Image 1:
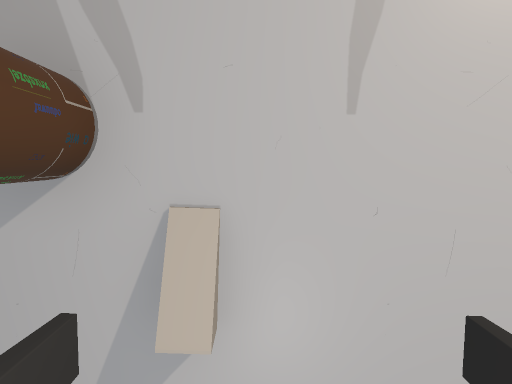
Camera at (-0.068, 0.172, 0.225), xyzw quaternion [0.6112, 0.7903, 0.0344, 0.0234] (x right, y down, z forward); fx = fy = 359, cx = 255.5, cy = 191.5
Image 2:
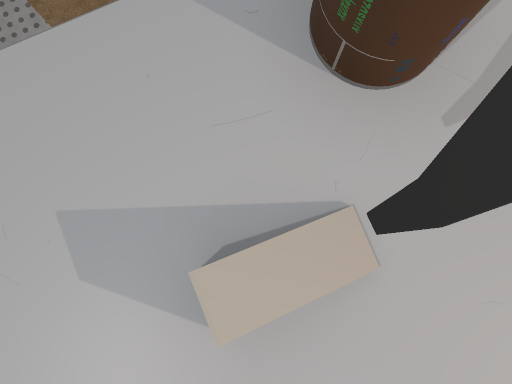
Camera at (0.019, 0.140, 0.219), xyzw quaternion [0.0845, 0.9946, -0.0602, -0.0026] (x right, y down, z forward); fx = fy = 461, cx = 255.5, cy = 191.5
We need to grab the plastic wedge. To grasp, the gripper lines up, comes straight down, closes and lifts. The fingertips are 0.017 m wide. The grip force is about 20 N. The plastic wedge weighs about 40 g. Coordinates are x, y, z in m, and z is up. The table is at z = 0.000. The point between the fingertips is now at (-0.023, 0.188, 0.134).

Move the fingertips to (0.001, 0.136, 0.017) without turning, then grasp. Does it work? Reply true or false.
false

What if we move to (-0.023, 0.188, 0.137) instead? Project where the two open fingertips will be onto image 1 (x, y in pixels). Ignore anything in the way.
(73, 348) and (469, 351)

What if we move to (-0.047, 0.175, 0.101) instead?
(103, 223) and (393, 225)
